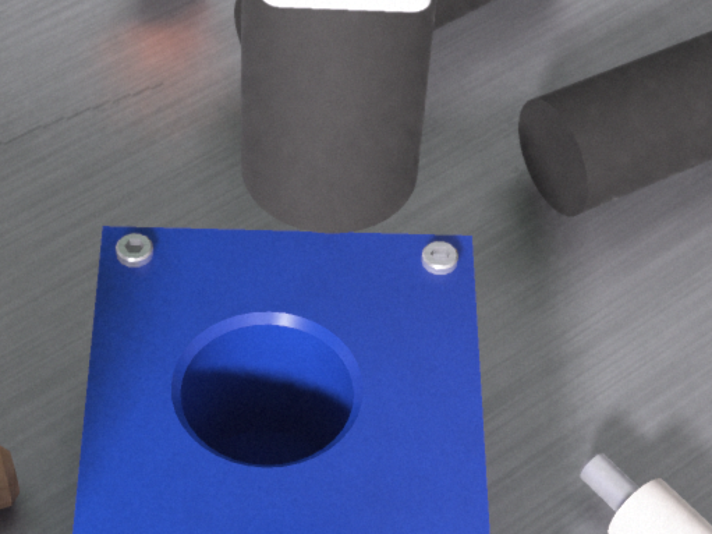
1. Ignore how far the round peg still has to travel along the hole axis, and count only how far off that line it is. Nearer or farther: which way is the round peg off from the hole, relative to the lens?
Nearer
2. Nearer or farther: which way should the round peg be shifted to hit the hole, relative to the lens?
Farther
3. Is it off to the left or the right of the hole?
right
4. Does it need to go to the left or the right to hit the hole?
left
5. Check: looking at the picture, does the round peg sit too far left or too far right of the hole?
Too far right
